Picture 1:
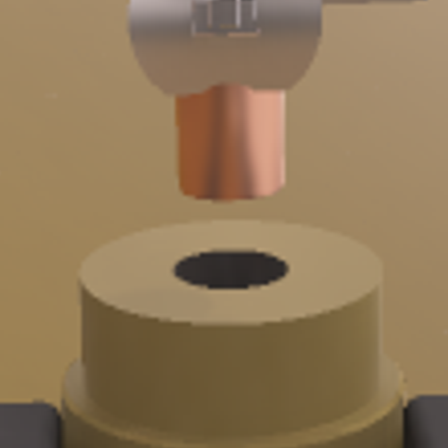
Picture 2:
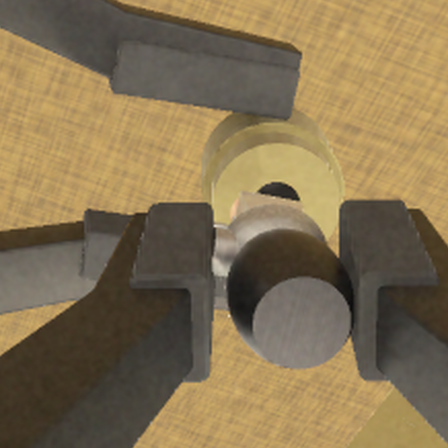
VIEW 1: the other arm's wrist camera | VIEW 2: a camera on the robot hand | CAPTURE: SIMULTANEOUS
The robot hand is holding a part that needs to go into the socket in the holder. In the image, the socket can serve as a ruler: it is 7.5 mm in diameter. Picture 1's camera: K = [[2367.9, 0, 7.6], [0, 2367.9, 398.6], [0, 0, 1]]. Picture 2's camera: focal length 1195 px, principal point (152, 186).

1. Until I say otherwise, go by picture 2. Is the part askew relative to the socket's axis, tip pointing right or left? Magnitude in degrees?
4° left
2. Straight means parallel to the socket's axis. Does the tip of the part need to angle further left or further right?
Further right
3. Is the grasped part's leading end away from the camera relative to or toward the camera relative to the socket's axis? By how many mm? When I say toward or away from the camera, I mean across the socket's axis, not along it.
2 mm toward
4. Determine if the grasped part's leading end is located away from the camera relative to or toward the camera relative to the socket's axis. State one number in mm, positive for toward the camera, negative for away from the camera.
2
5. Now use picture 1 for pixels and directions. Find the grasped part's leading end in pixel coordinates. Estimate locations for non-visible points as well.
(231, 188)
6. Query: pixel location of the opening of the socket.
(230, 269)
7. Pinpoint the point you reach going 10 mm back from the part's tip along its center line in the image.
(226, 28)
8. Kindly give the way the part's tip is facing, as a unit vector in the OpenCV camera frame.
[0.06, 0.95, 0.32]
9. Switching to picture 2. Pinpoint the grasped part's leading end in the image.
(252, 213)
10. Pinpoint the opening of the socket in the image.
(276, 205)
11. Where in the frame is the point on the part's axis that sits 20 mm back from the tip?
(271, 255)
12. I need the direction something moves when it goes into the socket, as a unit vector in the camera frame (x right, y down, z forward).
[0.03, -0.27, 0.96]
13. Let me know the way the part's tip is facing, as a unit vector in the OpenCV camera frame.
[-0.05, -0.26, 0.97]
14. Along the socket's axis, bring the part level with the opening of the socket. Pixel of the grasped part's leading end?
(249, 200)
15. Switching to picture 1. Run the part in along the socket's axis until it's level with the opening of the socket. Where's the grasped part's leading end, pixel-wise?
(232, 291)
